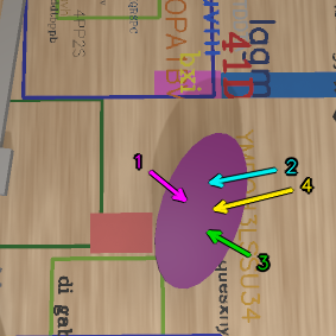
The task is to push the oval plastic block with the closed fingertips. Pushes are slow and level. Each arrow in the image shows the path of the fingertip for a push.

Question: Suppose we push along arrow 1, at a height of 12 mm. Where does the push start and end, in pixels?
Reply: From (151, 172) to (184, 199)

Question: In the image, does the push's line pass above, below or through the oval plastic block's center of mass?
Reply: Through it

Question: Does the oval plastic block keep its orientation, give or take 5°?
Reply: Yes
